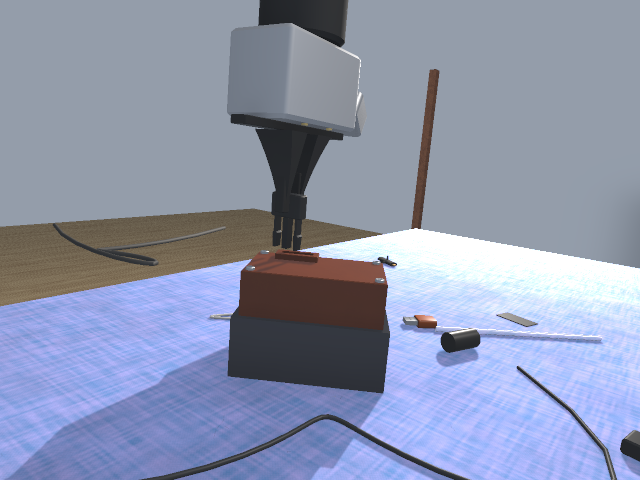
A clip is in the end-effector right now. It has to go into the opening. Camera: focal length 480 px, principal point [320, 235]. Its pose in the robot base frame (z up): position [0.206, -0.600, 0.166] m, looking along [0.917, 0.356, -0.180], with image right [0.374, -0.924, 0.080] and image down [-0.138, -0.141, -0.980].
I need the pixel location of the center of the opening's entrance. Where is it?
[297, 253]
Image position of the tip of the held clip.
[286, 247]
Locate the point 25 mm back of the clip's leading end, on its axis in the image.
[288, 217]
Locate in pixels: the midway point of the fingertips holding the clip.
[288, 211]
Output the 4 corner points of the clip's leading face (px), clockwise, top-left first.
[272, 245], [277, 244], [300, 249], [295, 251]
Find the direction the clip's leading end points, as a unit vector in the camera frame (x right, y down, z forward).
[-0.08, 0.97, 0.22]
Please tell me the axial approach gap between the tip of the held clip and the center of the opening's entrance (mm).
3.3 mm
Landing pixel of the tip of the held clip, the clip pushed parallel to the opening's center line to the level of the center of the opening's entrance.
[285, 251]
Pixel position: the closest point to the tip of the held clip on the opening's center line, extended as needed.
[297, 249]
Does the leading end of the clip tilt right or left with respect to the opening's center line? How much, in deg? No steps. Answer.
right, 0.3°
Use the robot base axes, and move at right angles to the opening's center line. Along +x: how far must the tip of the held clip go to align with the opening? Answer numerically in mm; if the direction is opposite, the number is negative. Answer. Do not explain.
2.7
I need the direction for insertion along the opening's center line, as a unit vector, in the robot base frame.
[0.00, 0.00, -1.00]
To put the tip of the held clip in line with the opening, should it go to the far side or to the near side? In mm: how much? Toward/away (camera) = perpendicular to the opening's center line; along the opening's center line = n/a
Unclear from this view: probably between 13.0 mm to the near side and 3.0 mm to the far side. I'd look again from closer, or from another side.
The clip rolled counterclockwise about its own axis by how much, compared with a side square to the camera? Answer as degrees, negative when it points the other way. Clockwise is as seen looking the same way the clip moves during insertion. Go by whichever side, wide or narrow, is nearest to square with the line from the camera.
-35.2
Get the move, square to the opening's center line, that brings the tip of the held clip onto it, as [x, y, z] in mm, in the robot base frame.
[2.7, -9.0, 0.0]
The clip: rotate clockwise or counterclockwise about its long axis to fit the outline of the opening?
counterclockwise
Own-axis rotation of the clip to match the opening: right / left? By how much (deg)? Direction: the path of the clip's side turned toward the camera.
right, 27.8°
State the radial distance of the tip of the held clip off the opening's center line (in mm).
9.4 mm
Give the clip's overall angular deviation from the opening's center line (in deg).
2.3°
